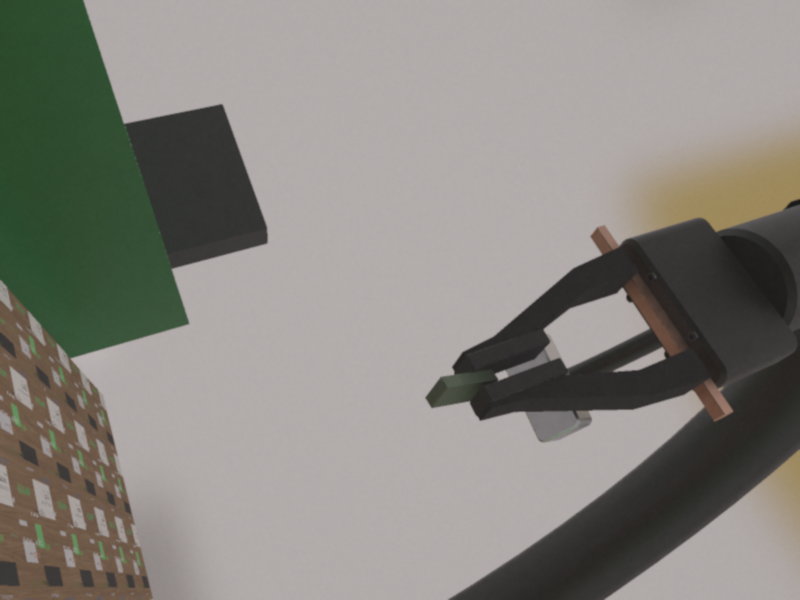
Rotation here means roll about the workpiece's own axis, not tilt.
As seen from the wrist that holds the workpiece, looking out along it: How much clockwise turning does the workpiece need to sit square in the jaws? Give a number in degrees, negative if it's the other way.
-10.3
